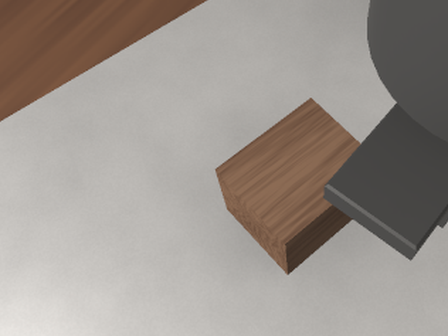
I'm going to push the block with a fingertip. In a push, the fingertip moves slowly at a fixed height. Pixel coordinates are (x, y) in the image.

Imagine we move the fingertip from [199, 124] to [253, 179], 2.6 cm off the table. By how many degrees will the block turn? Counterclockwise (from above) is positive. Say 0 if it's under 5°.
18
